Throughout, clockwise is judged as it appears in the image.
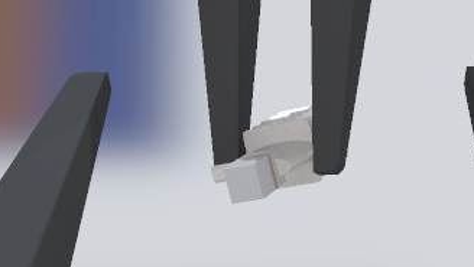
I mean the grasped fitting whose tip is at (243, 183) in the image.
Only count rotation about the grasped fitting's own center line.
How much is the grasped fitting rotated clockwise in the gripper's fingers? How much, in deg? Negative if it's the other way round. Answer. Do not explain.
-7
